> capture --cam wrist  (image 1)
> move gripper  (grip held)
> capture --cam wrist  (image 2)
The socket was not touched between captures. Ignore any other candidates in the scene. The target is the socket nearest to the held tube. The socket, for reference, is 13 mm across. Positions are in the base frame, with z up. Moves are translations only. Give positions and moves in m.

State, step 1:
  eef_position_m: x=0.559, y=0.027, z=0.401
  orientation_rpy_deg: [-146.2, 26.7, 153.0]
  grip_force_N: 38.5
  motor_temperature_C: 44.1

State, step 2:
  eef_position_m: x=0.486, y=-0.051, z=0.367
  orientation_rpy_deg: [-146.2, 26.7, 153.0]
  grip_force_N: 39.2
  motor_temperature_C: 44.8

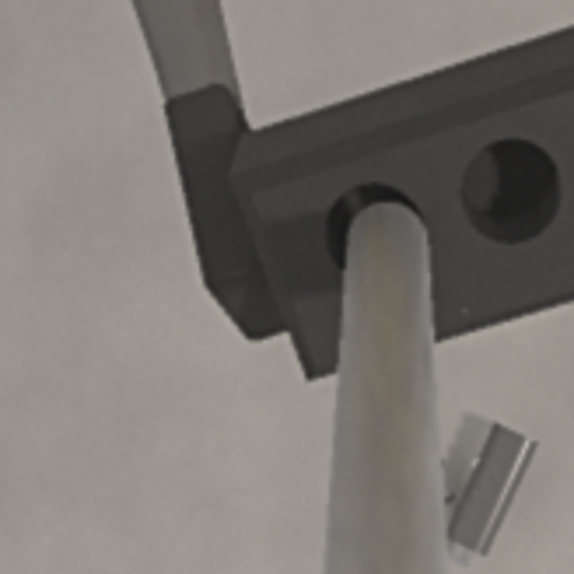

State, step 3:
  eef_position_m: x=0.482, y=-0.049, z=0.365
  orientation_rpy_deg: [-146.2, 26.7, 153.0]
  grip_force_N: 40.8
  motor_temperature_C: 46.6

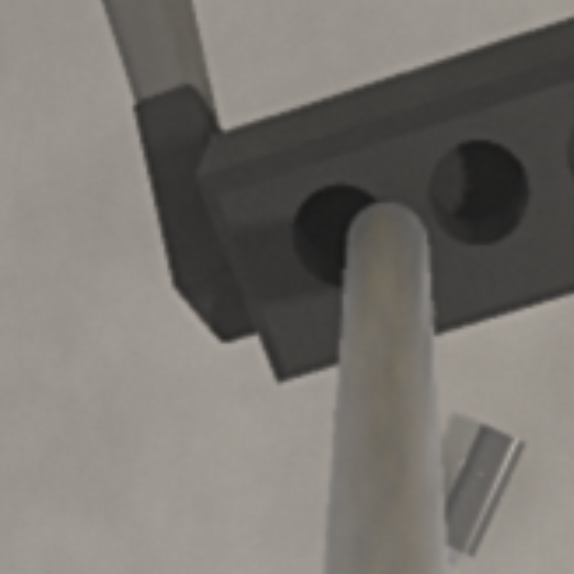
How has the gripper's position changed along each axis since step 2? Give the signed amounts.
x=-0.004, y=0.002, z=-0.002
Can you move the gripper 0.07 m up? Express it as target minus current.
x=0.000, y=0.000, z=0.070
